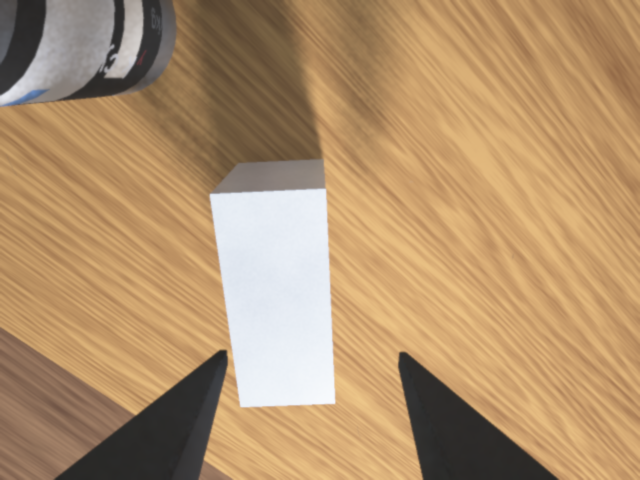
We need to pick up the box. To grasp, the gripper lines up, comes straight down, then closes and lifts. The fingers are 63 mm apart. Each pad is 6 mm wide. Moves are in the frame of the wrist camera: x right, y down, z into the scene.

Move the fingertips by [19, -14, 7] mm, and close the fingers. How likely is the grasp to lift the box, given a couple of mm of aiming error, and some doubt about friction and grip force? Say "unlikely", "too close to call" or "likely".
unlikely

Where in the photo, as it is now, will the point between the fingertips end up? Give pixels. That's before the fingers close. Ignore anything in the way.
[363, 315]

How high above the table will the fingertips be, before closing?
28 mm

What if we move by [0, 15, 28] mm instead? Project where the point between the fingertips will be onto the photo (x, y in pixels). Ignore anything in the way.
[314, 373]
